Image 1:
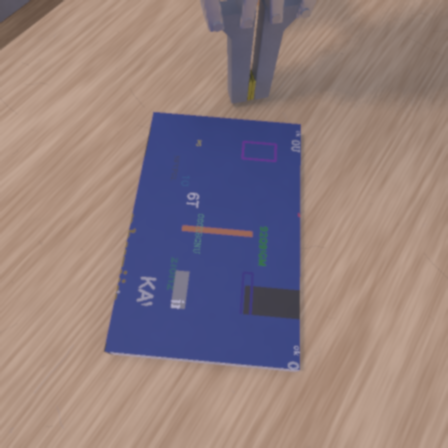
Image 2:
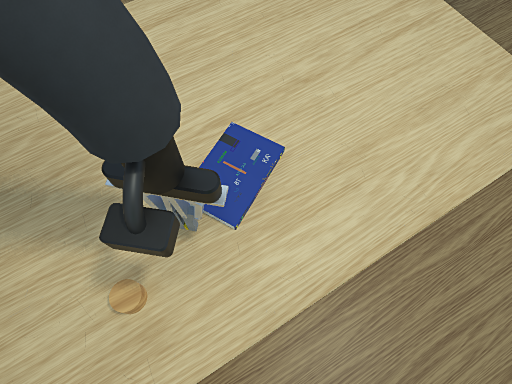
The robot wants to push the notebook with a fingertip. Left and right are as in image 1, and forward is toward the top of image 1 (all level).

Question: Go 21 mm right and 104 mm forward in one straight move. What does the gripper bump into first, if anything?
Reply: The wooden cylinder
